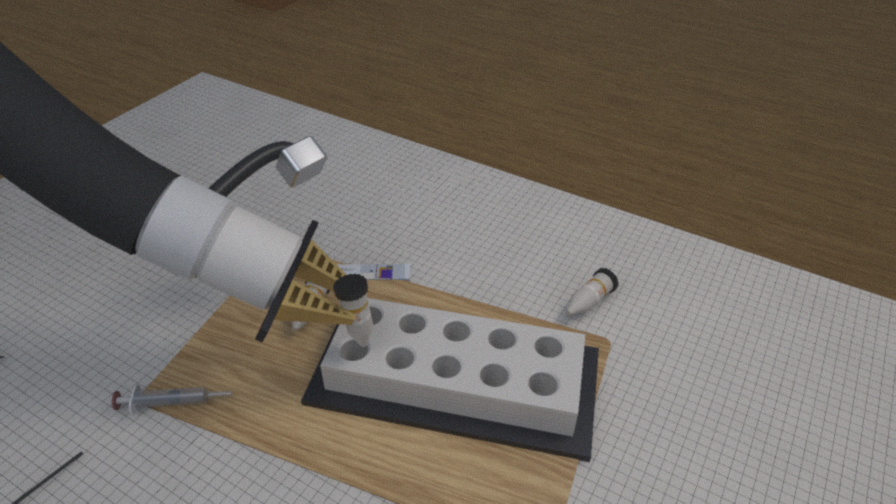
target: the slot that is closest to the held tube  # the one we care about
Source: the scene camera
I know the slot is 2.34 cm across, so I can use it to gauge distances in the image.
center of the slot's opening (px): (354,348)
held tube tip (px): (364,344)
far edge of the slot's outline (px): (352,337)
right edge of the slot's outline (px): (368,346)
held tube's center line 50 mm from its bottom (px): (353,298)
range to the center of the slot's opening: 56.9 cm
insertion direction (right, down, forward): [-0.01, 0.75, 0.66]
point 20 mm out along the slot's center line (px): (351,332)
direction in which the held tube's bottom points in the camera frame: [0.09, 0.80, 0.59]
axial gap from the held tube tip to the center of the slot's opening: 12.7 mm
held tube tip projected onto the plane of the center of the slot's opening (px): (365,354)
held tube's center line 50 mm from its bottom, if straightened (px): (359,301)

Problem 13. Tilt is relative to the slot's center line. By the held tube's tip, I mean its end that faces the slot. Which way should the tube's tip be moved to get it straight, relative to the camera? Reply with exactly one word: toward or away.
away

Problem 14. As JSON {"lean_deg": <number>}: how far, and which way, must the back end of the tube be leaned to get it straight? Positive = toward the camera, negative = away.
{"lean_deg": 6}

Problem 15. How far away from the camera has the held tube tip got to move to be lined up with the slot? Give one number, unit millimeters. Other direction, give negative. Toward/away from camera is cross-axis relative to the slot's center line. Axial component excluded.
8.7

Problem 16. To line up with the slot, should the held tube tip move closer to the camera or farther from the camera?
farther
